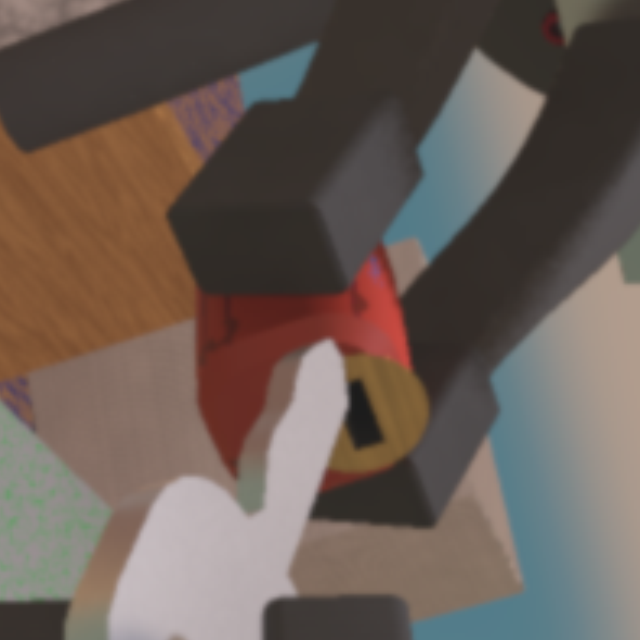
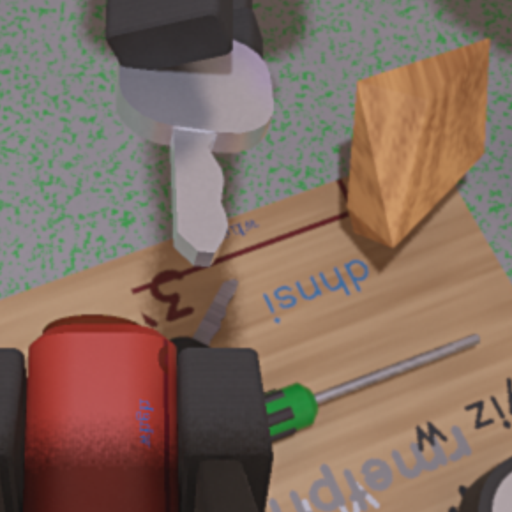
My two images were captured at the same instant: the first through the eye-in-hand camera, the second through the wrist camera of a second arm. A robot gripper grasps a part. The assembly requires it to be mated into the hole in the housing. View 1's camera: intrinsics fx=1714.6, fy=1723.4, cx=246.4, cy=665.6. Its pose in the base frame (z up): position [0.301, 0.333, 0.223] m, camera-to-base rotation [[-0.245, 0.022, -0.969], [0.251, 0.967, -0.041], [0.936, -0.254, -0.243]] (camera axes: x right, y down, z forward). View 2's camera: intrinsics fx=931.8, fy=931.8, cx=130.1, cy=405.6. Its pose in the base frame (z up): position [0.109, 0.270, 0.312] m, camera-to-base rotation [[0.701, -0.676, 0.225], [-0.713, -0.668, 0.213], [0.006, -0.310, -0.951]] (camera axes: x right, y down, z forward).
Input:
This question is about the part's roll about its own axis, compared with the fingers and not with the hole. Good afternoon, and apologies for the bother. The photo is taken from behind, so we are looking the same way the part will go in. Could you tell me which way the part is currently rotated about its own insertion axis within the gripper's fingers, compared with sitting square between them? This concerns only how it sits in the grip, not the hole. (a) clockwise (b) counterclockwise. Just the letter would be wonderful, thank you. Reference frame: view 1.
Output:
b
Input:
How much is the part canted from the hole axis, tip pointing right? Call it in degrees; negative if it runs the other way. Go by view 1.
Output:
+18
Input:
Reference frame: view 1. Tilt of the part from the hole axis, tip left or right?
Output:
Right
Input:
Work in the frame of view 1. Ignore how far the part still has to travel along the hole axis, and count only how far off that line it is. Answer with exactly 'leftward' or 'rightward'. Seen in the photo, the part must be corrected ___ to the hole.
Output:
rightward
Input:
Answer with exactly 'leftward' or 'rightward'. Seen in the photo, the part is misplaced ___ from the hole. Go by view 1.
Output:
leftward
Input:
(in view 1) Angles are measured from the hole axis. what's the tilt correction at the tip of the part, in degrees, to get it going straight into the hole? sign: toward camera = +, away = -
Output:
-4°
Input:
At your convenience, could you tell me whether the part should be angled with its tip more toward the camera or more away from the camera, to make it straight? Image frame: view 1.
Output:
Away
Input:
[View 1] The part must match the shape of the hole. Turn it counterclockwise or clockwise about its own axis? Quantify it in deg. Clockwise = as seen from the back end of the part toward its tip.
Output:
Clockwise, 9°
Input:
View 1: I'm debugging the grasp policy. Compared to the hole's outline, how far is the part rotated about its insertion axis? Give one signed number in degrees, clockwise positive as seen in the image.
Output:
-9°
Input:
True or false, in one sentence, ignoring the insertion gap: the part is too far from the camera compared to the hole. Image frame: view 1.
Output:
False, it is not too far from the camera.
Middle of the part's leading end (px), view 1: (322, 352)
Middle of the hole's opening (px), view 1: (358, 414)
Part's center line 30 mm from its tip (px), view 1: (225, 604)
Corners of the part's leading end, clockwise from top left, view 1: (302, 346), (330, 338), (342, 358), (314, 366)
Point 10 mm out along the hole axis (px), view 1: (366, 478)
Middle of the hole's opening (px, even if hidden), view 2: (94, 333)
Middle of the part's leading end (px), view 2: (203, 259)
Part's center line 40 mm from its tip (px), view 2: (192, 73)
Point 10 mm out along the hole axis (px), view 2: (95, 263)
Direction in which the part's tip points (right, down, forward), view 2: [0.00, 0.82, -0.57]
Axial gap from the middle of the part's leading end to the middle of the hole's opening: 10.4 mm
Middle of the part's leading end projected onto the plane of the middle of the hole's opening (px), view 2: (205, 332)
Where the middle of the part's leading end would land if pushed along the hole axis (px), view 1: (315, 288)
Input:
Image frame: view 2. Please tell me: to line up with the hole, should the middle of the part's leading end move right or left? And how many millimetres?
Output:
Left, 14.5 mm
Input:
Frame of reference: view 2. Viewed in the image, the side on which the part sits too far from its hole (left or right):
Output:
Right
